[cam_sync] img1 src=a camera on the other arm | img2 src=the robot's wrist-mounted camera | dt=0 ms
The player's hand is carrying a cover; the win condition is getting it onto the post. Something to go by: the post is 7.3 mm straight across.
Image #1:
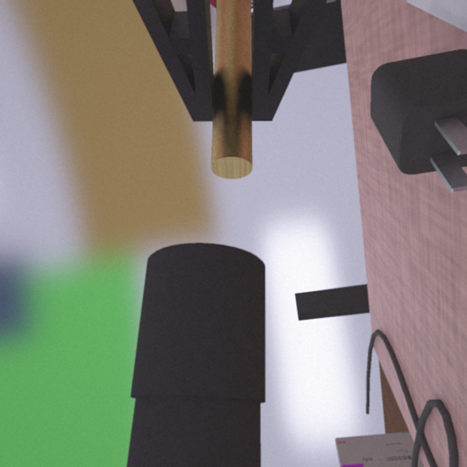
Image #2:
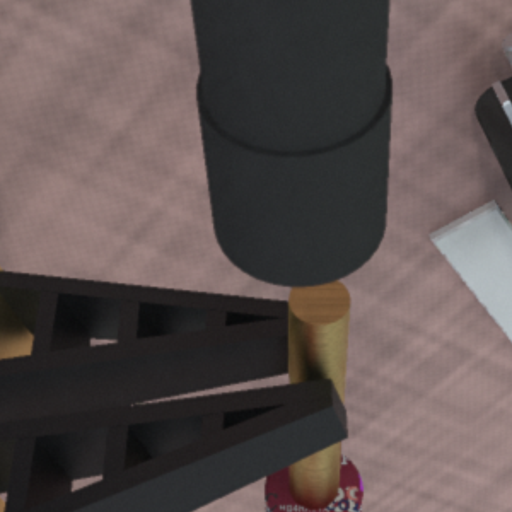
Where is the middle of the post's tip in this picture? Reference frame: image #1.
(231, 168)
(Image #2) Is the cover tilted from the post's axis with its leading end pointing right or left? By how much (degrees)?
Right, 2 degrees
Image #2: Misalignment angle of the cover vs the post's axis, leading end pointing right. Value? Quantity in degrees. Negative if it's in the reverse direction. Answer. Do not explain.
2
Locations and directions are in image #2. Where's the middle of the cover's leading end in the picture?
(299, 218)
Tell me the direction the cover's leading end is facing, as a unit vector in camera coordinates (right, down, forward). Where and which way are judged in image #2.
[0.06, 0.68, 0.73]
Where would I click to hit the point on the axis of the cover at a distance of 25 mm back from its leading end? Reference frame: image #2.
(291, 35)
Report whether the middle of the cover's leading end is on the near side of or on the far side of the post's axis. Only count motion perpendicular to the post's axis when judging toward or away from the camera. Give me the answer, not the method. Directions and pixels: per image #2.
Near side
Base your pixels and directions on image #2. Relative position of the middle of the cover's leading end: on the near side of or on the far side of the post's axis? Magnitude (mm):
Near side, 3.6 mm
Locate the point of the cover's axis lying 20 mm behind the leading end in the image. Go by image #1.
(198, 407)
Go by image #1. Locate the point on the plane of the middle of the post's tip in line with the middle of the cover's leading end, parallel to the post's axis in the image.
(210, 160)
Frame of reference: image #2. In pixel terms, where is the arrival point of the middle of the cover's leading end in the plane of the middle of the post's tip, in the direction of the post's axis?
(298, 324)
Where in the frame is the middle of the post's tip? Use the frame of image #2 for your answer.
(319, 299)
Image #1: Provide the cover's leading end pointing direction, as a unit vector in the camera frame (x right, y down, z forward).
[0.03, -0.91, 0.42]
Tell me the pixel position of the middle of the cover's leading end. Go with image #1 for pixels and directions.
(206, 265)
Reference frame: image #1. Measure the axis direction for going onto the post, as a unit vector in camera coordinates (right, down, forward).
[0.01, -0.92, 0.39]
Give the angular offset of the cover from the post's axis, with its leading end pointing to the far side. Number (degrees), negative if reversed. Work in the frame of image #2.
1
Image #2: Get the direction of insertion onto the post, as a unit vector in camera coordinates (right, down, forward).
[0.02, 0.70, 0.72]
